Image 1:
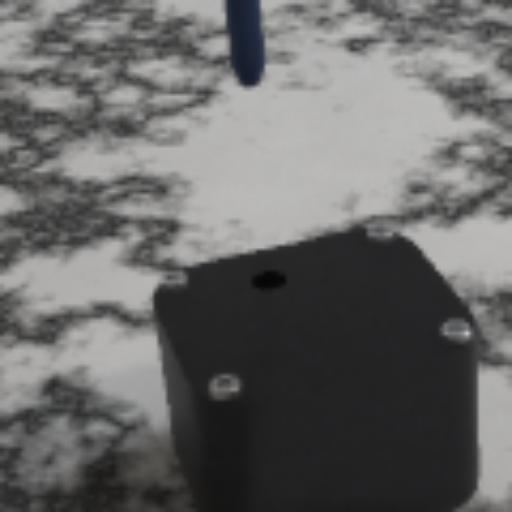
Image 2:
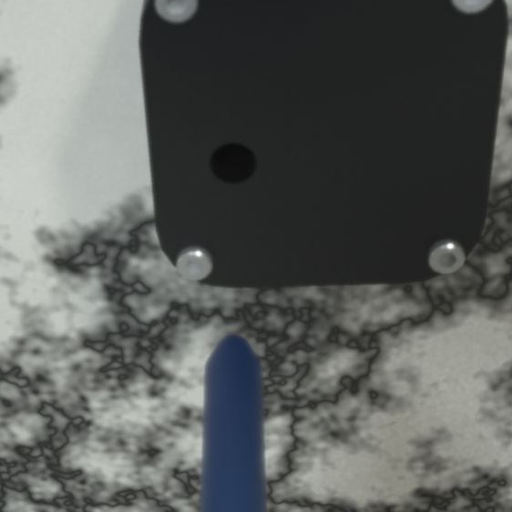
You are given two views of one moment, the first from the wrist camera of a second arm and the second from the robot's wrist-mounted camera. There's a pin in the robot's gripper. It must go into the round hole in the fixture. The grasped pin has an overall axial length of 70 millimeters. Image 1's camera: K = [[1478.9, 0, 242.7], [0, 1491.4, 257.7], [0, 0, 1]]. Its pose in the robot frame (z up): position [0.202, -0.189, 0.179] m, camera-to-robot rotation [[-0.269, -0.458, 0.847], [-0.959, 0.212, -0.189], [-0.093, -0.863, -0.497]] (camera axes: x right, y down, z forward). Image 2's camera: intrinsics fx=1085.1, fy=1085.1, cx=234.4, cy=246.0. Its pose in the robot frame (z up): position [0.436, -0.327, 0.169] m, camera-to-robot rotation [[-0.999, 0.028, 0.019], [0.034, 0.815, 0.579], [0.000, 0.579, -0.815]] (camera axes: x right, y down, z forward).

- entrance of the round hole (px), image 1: [268, 280]
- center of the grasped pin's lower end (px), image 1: [250, 83]
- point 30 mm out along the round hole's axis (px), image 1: [254, 137]
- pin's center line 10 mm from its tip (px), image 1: [245, 30]
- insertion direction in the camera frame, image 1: [0.09, 0.86, 0.50]
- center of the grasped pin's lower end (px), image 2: [233, 346]
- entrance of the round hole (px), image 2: [233, 163]
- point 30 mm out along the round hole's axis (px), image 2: [233, 291]
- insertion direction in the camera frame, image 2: [0.00, -0.58, 0.82]
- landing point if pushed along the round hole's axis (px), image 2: [233, 162]
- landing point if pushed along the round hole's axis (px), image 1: [269, 280]
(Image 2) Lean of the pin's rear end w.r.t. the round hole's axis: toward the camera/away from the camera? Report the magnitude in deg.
0 degrees
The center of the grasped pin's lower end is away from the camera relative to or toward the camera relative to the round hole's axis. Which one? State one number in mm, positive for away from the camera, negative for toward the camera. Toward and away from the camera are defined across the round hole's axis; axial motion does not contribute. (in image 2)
0
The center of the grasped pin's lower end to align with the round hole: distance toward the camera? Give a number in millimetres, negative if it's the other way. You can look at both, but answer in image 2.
0
